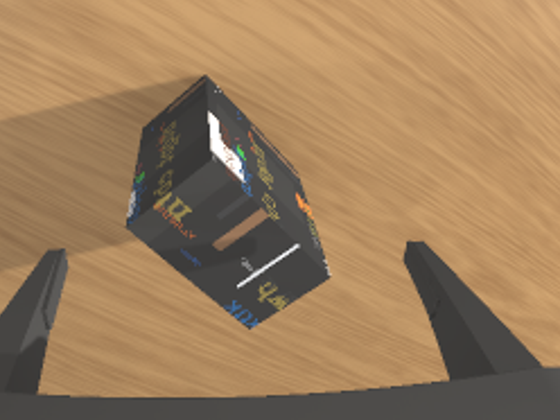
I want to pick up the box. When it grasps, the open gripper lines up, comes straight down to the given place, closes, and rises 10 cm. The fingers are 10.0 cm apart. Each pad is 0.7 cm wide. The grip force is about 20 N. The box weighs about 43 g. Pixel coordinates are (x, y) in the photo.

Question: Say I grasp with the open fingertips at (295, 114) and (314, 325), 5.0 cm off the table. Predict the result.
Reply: It slips out as the fingers close.
